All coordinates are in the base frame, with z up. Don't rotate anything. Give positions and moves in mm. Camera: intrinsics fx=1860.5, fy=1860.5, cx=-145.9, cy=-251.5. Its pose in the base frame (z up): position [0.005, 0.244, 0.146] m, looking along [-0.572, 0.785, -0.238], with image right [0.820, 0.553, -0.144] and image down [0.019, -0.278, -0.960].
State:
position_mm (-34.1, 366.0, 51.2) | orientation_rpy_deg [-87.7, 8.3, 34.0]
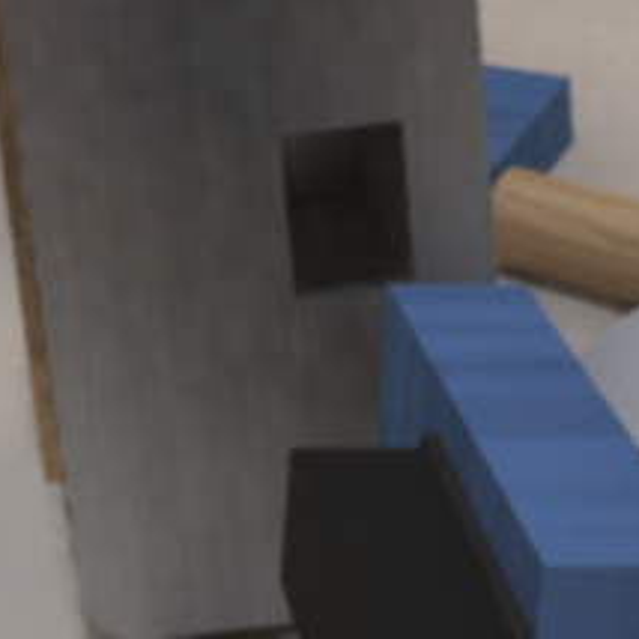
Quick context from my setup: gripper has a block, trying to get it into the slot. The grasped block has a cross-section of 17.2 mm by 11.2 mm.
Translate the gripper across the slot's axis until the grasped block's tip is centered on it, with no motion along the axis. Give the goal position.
(-33.9, 366.1, 47.9)
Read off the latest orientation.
[-87.7, 8.3, 34.0]
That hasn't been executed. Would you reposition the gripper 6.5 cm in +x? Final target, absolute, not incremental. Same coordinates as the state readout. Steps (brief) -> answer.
Now at (-34.1, 366.0, 51.2)
Move by (65.0, 0.0, 0.0)
x: -34.1 + 65.0 = 30.9
y: 366.0 + 0.0 = 366.0
z: 51.2 + 0.0 = 51.2
Final answer: (30.9, 366.0, 51.2)
